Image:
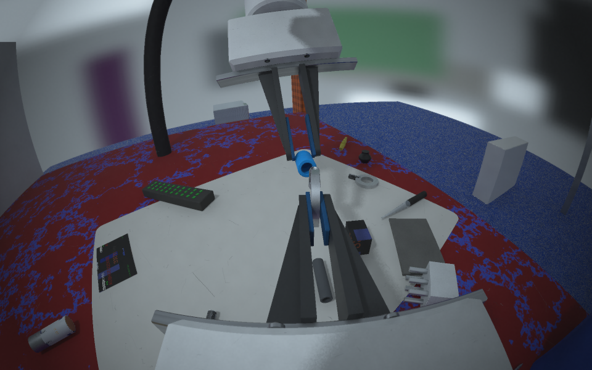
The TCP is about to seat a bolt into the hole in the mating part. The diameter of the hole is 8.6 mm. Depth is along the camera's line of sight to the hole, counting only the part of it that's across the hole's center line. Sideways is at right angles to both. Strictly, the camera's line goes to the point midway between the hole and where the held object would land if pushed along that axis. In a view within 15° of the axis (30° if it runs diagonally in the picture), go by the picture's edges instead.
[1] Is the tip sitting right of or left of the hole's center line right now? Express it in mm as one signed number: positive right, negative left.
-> 4.0
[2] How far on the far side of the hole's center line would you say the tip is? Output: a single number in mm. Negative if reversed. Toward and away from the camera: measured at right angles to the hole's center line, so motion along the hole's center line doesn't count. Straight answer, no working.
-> 2.8
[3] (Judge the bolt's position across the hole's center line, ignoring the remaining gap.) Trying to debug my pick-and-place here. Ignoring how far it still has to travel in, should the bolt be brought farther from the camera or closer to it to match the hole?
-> Closer
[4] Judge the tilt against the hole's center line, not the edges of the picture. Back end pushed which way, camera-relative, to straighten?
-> Toward the camera.
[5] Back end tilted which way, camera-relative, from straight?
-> Away from the camera.
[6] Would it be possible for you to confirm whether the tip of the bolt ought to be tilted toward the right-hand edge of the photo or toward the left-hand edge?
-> It ought to be tilted toward the left-hand edge.
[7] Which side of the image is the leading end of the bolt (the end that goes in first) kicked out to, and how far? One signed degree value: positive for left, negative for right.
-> -13°
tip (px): [314, 170]
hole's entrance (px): [307, 168]
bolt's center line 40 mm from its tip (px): [315, 209]
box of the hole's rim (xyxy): [301, 163, 313, 174]
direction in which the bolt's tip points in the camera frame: [0.05, -0.61, 0.79]
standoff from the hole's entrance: 2.1 mm
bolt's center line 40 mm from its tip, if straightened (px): [326, 196]
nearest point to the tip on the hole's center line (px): [307, 169]
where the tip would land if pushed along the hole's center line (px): [313, 169]
